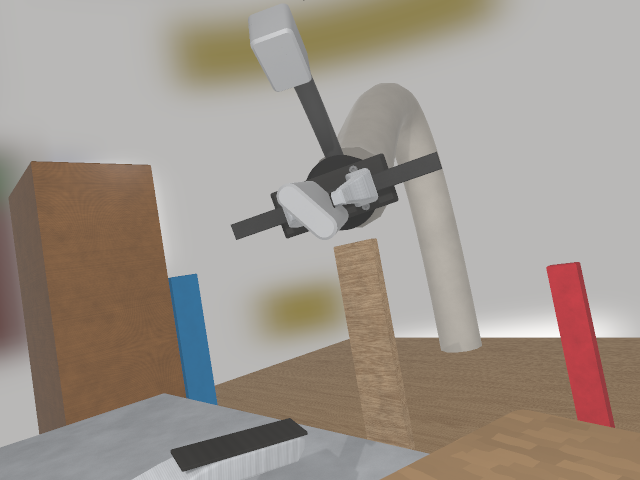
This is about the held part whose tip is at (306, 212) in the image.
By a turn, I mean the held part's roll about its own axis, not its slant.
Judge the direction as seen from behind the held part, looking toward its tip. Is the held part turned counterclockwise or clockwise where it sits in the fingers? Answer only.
clockwise
